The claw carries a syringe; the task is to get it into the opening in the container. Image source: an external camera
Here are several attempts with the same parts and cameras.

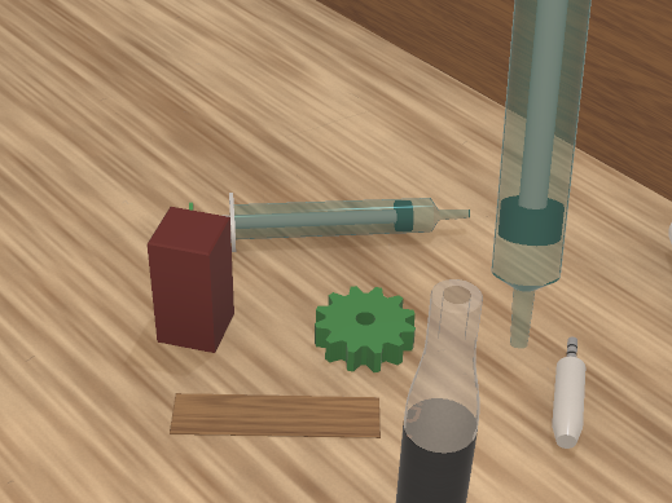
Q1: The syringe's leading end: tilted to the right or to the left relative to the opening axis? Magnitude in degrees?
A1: right, 3°
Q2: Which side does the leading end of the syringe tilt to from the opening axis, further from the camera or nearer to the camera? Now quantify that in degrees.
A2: nearer, 18°

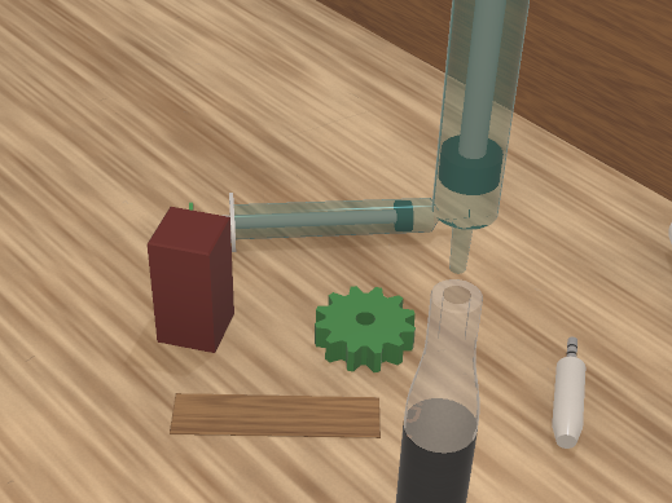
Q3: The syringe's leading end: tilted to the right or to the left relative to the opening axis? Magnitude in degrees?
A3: 0°
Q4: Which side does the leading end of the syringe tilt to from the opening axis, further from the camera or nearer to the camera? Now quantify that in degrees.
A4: 0°

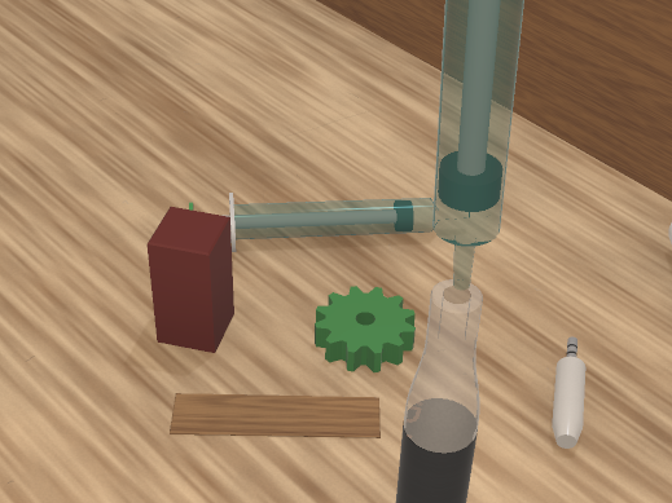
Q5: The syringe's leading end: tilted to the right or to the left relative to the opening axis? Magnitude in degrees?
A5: right, 2°
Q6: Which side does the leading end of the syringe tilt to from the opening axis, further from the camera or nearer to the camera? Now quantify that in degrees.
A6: 0°

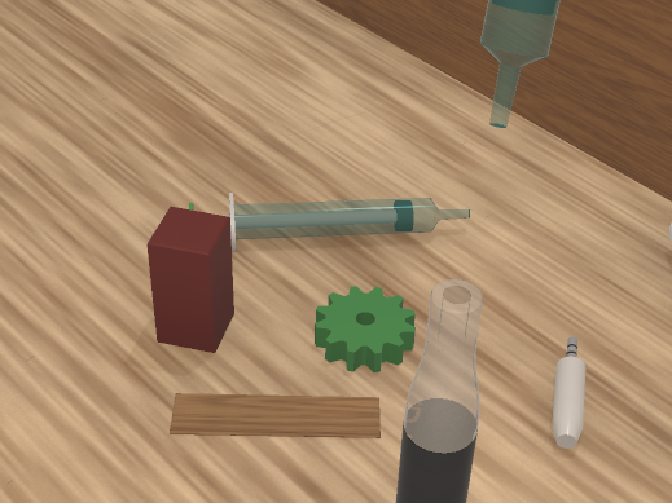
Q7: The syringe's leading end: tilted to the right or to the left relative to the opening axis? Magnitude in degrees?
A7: left, 4°
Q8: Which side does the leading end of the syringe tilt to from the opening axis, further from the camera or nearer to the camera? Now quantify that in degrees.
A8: nearer, 20°

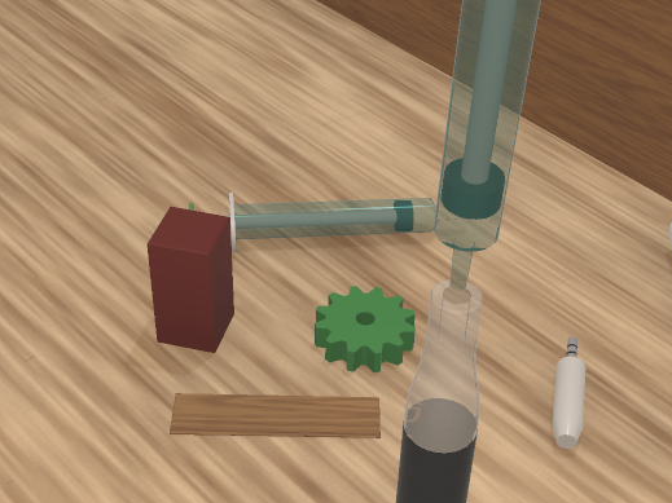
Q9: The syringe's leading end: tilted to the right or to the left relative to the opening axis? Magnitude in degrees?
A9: left, 1°
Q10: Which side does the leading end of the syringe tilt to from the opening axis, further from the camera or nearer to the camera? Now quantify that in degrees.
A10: further, 3°

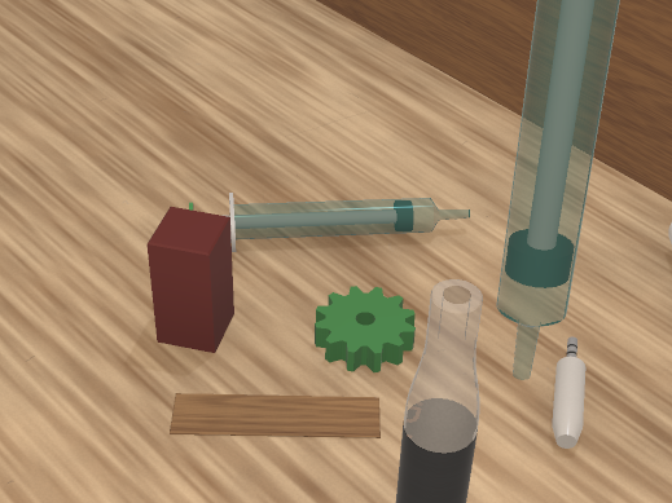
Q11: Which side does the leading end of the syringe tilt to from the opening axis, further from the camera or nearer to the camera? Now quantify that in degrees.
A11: nearer, 11°
